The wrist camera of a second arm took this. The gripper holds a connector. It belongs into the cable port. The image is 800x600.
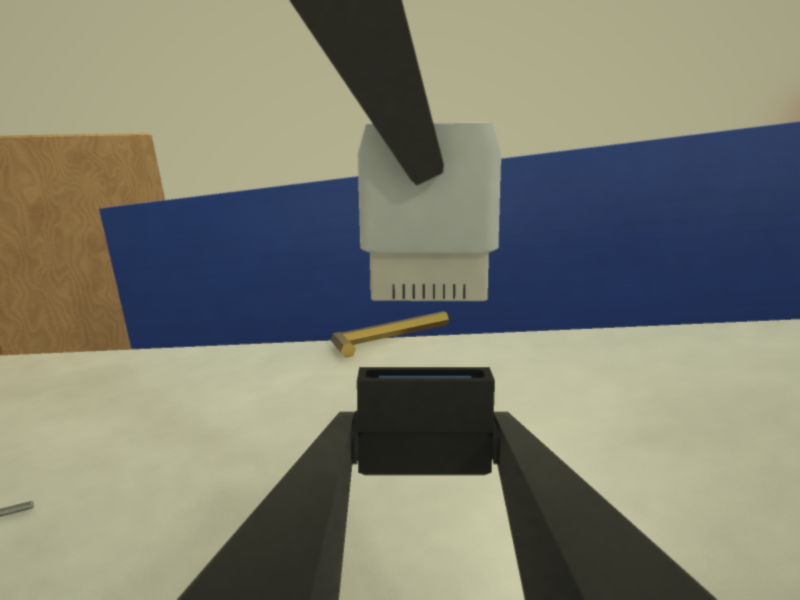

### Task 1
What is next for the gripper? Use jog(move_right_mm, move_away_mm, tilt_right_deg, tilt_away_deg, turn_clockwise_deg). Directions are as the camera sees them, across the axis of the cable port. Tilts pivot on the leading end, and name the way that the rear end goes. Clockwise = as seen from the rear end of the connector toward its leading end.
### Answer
jog(-0.7, -4.1, 1, 2, -3)
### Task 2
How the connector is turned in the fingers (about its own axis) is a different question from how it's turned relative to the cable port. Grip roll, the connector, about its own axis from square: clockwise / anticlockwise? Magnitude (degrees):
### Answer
Clockwise, 2.8°
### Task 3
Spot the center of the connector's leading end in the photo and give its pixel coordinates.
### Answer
[428, 298]
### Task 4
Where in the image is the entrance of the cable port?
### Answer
[425, 373]
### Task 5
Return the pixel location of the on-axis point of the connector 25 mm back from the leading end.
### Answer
[429, 187]
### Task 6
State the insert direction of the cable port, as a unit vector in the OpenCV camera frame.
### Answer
[0.00, 0.97, 0.24]
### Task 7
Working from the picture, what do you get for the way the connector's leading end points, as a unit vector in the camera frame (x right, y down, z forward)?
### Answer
[0.01, 0.96, 0.27]
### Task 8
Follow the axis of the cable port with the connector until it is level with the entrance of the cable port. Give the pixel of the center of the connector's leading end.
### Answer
[428, 367]
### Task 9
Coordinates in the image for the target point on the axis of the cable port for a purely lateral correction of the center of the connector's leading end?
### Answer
[425, 302]
